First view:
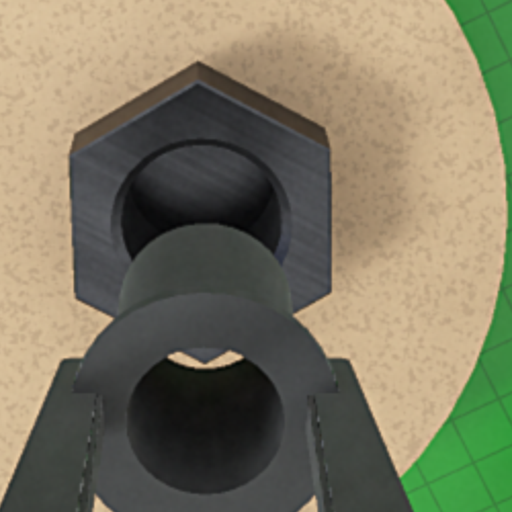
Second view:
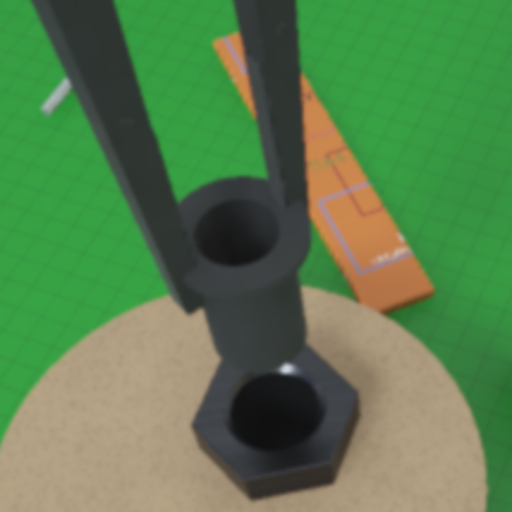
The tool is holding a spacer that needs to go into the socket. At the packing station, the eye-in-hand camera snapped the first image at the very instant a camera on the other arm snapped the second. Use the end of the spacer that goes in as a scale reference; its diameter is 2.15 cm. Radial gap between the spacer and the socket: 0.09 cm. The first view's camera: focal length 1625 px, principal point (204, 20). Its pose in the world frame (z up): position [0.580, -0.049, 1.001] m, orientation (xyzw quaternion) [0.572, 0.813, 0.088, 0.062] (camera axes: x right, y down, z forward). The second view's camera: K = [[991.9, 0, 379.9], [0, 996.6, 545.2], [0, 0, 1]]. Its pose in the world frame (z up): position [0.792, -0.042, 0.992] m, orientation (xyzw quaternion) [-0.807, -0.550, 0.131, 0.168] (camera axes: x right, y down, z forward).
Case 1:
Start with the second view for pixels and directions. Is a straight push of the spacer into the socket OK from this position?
Yes. It's lined up and straight, so push it straight in.
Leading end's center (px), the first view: (205, 305)
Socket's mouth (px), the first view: (201, 225)
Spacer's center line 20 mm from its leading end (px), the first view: (205, 373)
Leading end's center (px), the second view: (259, 332)
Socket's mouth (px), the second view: (274, 407)
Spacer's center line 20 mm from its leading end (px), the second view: (246, 273)
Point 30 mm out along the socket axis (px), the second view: (258, 334)
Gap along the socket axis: 30 mm
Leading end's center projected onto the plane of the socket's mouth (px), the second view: (276, 405)
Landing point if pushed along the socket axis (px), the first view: (205, 224)
